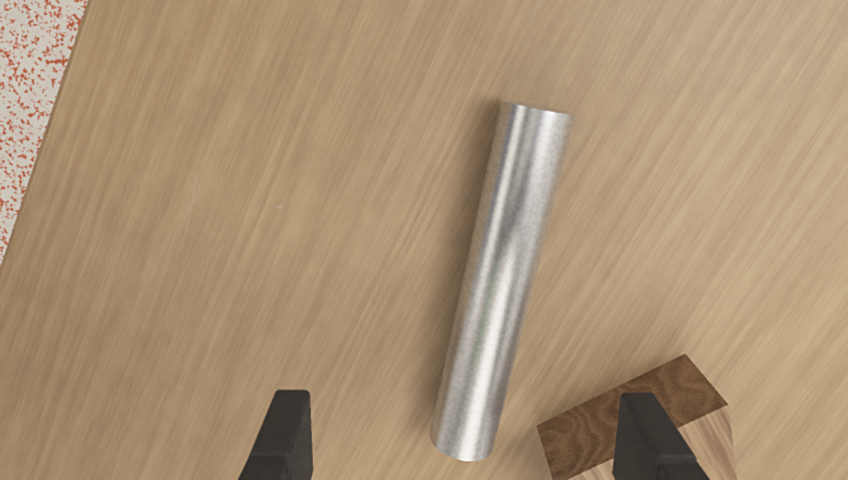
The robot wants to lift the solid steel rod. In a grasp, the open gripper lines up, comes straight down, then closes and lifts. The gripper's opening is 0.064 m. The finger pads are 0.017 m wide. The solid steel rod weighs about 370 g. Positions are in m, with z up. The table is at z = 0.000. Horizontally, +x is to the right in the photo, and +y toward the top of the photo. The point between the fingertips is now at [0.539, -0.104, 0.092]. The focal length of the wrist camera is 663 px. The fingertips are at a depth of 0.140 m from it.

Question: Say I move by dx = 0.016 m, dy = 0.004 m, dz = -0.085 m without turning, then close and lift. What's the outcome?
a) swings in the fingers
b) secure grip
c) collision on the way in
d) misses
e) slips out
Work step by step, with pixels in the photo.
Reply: Open fingertips: [400, 276] and [593, 278]
Their height above the table: 0.007 m
Way in: clear.
The fingers overlap it by 0.016 m from their tips.
Width at the pads: 0.025 m
Once gripped, the pads press on it head-on.
Weight: about 370 g
Center of mass: [497, 286], 0.002 m horizontally from the middle of where it's gripped
The pads can hold that.
Answer: b
